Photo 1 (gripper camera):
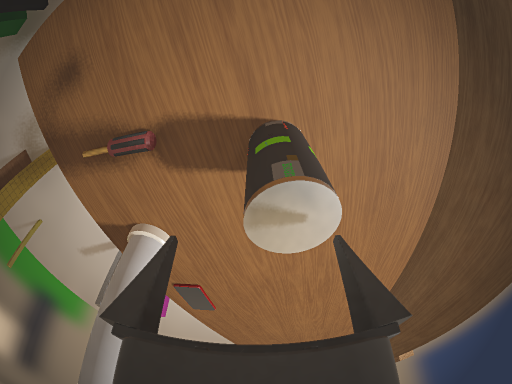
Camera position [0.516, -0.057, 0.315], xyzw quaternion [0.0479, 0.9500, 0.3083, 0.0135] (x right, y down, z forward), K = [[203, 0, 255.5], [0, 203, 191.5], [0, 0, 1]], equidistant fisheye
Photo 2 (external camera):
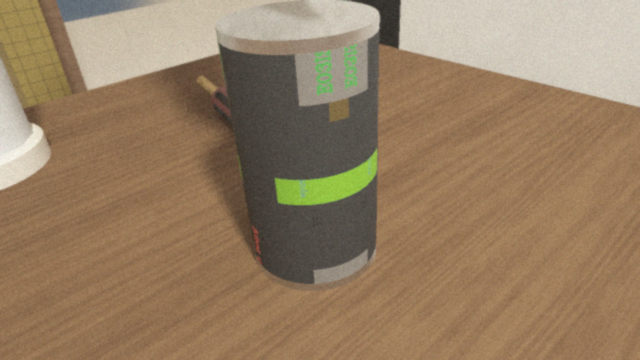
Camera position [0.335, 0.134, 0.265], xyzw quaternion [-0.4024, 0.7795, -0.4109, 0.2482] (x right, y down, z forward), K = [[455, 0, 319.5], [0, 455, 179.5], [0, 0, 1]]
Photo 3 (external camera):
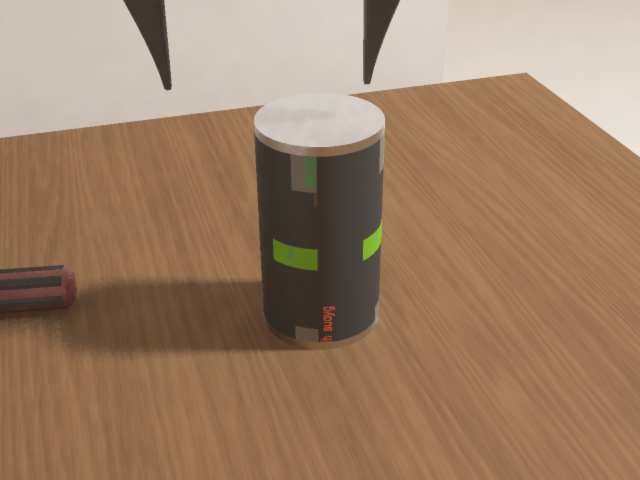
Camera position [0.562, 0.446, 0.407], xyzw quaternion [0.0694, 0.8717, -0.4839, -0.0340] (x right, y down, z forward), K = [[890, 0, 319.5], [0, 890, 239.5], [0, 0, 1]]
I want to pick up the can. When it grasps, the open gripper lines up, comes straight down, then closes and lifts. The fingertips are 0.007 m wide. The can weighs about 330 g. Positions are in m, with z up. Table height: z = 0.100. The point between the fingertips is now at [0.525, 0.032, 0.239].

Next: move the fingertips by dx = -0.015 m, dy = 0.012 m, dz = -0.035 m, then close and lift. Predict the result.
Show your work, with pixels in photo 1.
Open fingertips: [212, 213] and [336, 212]
Their height above the table: 0.104 m
Way in: clear.
The fingers overlap it by 0.018 m from their tips.
Width at the pads: 0.066 m
Once gripped, the pads press on it about 10° from head-on.
Weight: about 330 g
Center of mass: [283, 174], 0.007 m horizontally from the middle of where it's gripped
The pads can hold that.
Answer: It's held firmly, and lifts cleanly.

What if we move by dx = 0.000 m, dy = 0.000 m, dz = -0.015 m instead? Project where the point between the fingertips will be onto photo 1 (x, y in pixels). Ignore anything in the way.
[255, 222]

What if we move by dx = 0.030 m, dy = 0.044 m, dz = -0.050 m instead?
[227, 231]

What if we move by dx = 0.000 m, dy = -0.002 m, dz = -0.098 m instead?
[255, 159]

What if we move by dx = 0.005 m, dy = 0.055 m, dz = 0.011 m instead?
[255, 297]

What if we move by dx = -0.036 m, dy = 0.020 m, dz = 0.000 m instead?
[313, 255]

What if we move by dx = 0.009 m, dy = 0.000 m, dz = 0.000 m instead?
[239, 241]

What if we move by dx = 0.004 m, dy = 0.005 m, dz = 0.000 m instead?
[249, 246]

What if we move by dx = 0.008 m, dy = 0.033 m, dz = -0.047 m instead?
[250, 224]
